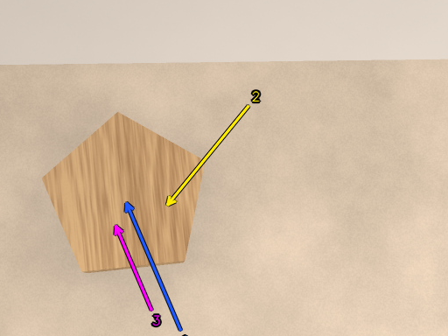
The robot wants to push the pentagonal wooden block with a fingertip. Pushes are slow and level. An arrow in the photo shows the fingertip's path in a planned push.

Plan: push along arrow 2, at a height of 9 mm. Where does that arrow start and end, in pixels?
From (248, 106) to (167, 204)

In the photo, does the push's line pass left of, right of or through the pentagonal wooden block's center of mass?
Right of it

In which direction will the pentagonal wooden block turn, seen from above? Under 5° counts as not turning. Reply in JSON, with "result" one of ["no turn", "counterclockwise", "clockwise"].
{"result": "clockwise"}
